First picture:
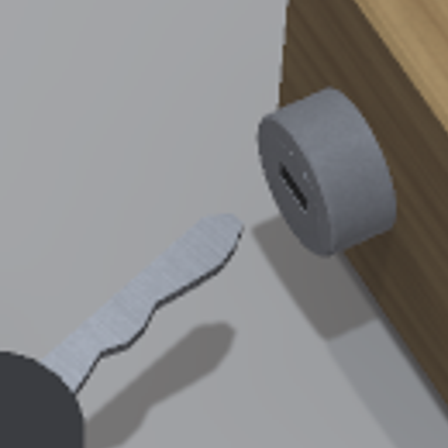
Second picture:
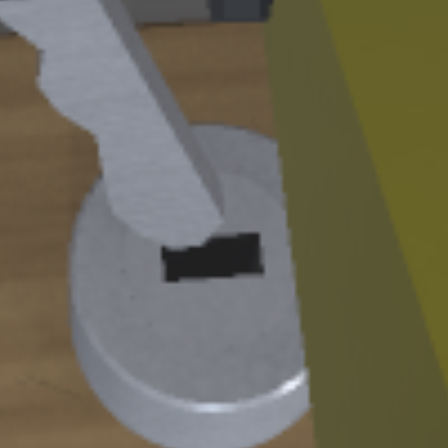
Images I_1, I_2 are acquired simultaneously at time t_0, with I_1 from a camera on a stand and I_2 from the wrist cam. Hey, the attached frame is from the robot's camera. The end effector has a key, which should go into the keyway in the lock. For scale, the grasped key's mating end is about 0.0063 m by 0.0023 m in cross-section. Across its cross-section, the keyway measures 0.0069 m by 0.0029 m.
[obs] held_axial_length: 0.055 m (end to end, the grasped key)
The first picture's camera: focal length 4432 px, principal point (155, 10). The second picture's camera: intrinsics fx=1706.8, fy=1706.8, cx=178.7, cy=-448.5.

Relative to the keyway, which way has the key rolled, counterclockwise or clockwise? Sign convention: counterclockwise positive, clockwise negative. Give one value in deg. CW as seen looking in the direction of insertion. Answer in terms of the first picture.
-4

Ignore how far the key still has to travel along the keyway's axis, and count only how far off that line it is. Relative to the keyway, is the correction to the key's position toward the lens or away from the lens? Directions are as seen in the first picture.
Away from the lens

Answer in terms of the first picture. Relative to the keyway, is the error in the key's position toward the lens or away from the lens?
Toward the lens

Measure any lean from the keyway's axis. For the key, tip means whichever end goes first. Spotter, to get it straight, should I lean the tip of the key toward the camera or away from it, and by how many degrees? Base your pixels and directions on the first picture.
Toward the camera, 5°

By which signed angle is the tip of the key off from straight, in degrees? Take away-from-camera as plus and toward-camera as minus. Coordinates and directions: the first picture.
+5°

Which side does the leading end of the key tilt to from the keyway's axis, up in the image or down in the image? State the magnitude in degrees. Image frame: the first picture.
16° up
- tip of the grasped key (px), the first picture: (237, 221)
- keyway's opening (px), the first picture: (293, 187)
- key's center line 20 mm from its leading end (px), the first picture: (126, 320)
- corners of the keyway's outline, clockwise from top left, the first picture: (281, 161), (308, 200), (306, 213), (280, 173)
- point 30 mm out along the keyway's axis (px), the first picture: (88, 278)
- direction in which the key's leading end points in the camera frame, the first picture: [0.70, -0.60, 0.39]
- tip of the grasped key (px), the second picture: (186, 229)
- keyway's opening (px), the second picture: (212, 257)
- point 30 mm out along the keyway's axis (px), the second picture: (238, 51)
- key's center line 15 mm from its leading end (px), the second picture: (121, 122)
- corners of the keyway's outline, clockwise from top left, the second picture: (160, 240), (259, 232), (264, 274), (164, 282)
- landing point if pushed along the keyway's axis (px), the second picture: (181, 286)
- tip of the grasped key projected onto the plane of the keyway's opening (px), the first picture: (303, 192)
